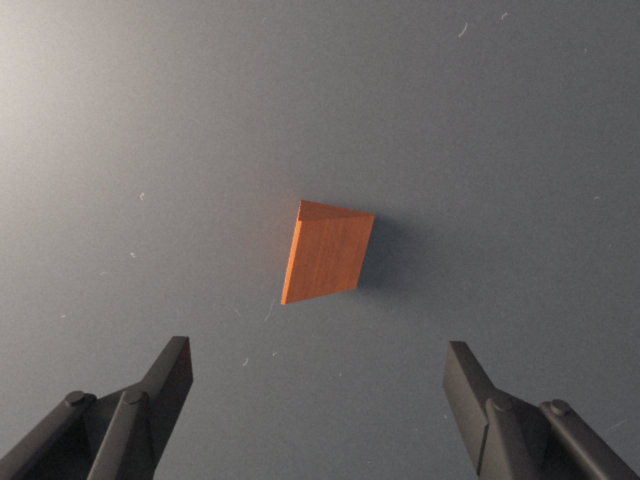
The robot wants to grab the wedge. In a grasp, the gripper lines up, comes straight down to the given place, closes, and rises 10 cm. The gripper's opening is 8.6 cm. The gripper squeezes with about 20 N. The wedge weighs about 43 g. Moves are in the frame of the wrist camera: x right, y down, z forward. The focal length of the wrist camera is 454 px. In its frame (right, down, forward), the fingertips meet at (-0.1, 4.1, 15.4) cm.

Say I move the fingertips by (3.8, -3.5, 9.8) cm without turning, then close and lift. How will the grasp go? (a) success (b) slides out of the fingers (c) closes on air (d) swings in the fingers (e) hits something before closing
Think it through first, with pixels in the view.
Open fingertips: (309, 250) and (463, 253)
Their height above the table: 2.5 cm
Way in: a finger hits the wedge at (297, 244).
Answer: e

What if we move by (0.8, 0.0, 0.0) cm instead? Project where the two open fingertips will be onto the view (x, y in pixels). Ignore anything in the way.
(213, 359) and (467, 364)

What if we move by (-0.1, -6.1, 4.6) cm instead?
(218, 194) and (414, 197)
